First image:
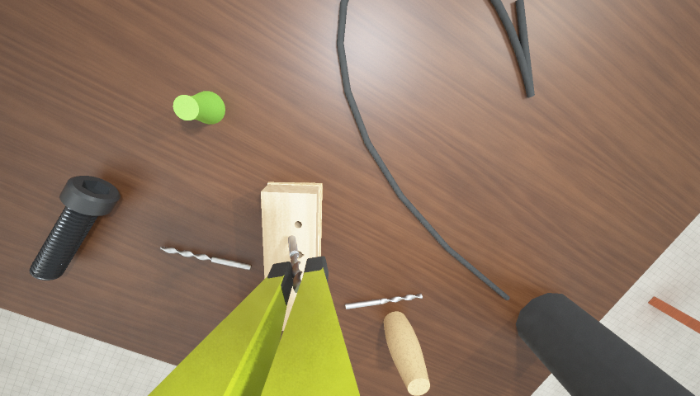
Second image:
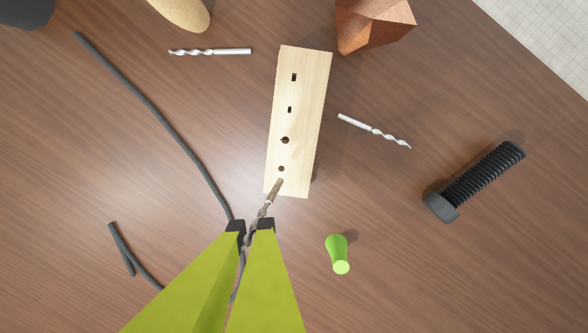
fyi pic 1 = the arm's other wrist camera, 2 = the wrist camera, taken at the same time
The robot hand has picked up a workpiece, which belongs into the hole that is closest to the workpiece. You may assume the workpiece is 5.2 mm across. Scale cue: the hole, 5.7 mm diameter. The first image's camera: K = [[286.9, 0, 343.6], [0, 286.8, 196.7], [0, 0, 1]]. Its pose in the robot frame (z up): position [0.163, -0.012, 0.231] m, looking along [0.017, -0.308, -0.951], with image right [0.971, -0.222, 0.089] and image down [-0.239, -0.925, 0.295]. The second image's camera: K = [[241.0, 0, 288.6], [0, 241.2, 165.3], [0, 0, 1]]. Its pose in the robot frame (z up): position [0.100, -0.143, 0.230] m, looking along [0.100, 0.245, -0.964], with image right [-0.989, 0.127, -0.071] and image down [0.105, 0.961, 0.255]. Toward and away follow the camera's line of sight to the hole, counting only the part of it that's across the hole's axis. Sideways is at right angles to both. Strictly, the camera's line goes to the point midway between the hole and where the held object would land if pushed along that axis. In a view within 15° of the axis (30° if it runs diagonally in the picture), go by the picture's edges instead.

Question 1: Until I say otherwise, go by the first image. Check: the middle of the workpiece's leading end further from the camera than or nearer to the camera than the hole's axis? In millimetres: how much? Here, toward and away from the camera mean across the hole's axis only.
1.1 mm nearer
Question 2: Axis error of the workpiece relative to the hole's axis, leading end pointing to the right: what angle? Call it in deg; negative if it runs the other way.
-8
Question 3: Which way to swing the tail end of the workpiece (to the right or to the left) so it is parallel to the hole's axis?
left
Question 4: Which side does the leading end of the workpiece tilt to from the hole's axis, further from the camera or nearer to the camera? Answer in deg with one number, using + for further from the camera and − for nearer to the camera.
13
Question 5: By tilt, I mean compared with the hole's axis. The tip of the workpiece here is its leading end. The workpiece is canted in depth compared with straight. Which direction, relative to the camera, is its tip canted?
Away from the camera
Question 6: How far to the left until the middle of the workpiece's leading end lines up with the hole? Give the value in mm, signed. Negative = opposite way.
-0.7
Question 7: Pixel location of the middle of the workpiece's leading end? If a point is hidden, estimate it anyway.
(291, 238)
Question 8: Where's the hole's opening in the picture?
(298, 224)
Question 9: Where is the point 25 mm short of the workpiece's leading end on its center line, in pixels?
(293, 250)
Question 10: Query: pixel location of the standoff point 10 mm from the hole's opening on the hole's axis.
(296, 230)
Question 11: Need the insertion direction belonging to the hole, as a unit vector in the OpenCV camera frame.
[-0.01, -0.29, 0.96]
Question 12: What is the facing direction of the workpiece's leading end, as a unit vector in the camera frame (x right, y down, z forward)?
[-0.22, -0.13, 0.97]
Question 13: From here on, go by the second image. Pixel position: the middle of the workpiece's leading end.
(280, 180)
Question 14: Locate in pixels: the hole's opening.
(281, 168)
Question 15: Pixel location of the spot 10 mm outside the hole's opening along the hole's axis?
(281, 172)
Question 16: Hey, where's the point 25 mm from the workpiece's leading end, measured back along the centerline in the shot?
(271, 196)
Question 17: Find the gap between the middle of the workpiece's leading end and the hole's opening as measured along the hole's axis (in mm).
27.4
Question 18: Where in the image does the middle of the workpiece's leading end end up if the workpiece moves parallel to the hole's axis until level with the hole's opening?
(281, 170)
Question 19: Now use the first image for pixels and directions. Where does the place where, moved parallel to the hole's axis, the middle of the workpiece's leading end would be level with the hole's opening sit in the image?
(297, 223)
